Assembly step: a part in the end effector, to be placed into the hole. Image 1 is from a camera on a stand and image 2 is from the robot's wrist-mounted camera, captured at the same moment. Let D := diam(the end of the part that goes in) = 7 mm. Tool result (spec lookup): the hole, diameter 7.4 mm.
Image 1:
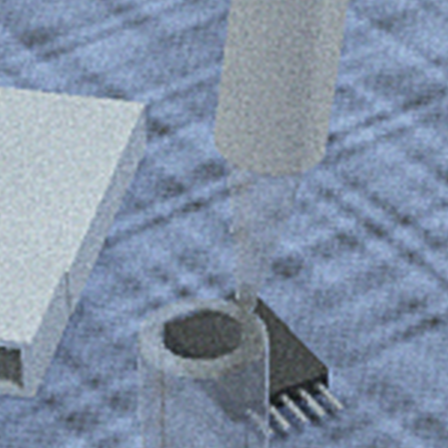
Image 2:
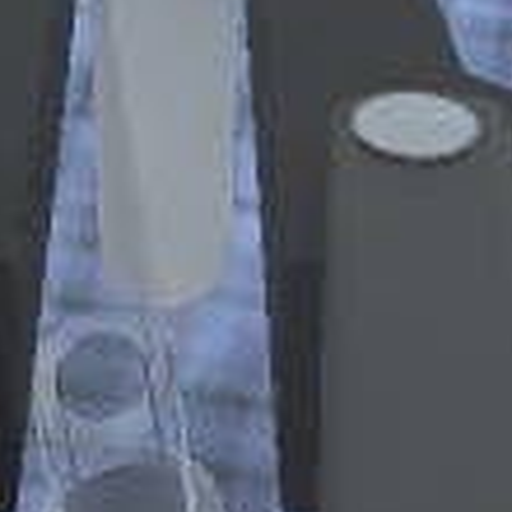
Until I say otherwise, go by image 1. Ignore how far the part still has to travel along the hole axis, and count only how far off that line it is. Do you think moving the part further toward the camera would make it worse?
No

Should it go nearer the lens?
Yes

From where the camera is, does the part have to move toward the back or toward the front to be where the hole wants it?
front

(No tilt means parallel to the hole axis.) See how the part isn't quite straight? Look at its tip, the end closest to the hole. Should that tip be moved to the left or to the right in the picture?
Right

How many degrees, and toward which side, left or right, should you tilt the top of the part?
7 degrees, left

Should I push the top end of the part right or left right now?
Left

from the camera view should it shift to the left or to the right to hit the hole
to the left
